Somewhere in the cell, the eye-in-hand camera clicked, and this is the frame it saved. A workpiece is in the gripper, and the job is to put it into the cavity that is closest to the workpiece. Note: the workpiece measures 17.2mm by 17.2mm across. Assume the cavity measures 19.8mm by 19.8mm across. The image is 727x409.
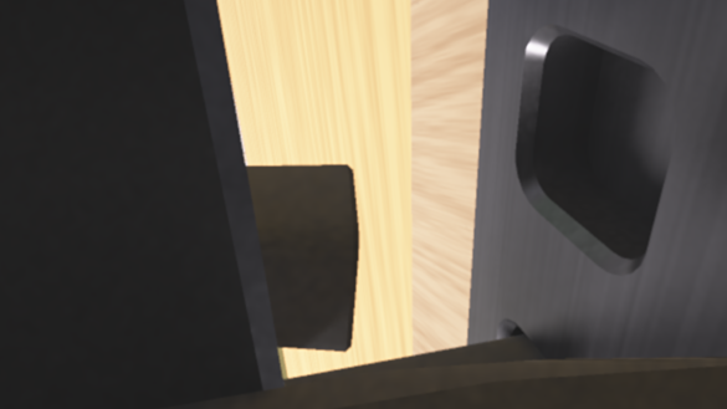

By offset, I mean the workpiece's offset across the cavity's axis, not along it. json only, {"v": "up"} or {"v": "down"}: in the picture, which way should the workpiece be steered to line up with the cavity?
{"v": "up"}

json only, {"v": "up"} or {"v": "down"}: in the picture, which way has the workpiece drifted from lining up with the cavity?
{"v": "down"}

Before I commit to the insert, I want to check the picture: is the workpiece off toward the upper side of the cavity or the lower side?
It's off toward the lower side in the picture.

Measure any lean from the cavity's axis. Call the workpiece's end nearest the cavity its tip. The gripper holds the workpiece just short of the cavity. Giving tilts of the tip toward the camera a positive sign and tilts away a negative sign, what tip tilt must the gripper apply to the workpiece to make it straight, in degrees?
-8°

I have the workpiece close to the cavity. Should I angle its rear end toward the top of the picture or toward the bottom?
Bottom

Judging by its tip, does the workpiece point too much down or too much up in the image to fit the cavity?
down

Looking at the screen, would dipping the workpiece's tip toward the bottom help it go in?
No

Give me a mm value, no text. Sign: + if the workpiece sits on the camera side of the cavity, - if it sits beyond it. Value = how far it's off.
-4.1
